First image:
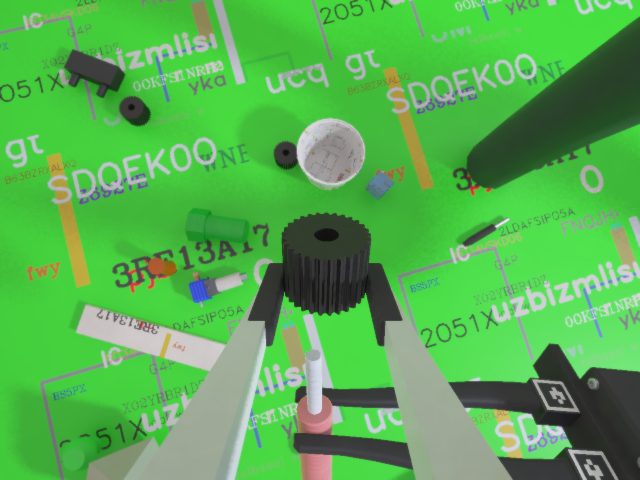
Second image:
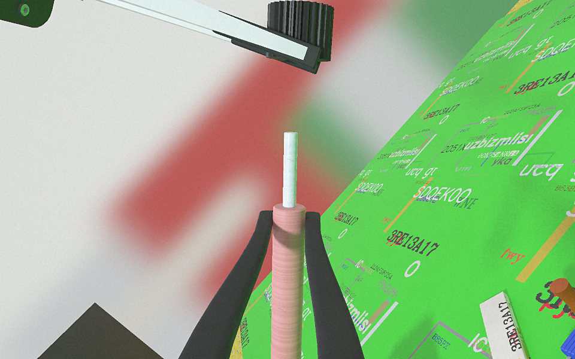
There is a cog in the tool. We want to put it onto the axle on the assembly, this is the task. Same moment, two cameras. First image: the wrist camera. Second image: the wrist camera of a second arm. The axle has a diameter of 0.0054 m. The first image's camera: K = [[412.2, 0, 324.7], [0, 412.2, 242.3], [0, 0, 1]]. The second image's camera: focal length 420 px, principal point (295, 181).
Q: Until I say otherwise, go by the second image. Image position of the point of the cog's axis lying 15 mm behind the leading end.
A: (300, 16)

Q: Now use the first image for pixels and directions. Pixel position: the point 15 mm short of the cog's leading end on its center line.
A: (326, 244)

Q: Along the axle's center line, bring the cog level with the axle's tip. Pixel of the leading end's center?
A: (324, 349)

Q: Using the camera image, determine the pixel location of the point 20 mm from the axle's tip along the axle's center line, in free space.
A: (312, 311)

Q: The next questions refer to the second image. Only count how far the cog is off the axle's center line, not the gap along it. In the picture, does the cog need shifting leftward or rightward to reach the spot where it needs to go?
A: It needs shifting leftward.

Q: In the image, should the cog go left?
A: Yes

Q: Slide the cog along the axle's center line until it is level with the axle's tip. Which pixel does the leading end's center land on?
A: (296, 133)

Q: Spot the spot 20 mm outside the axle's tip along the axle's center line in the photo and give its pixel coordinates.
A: (292, 80)

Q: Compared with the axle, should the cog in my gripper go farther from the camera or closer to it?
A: It should go farther from the camera.

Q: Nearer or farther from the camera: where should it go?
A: farther

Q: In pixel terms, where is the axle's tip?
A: (290, 132)

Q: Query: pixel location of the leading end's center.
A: (298, 59)

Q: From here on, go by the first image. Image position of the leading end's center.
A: (324, 287)

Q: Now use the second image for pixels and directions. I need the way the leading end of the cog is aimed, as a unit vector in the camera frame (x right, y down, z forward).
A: [-0.05, 0.97, 0.22]

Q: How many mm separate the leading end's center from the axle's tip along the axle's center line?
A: 28 mm

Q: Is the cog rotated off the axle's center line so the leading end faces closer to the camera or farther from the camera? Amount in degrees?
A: farther, 1°

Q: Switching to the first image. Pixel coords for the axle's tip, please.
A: (313, 355)
